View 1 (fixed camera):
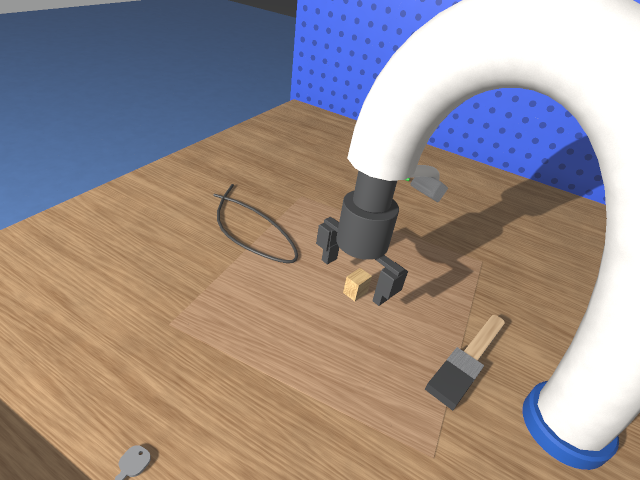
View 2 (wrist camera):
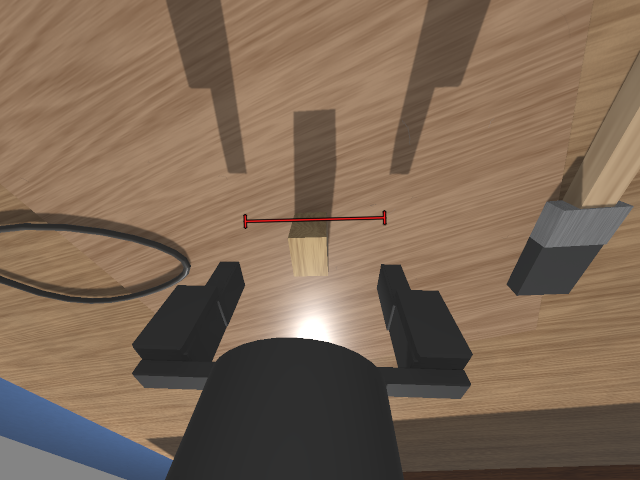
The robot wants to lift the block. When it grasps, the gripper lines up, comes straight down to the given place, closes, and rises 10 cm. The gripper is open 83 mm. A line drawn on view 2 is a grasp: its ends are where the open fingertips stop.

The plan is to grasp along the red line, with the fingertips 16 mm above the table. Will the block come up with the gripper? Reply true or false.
true
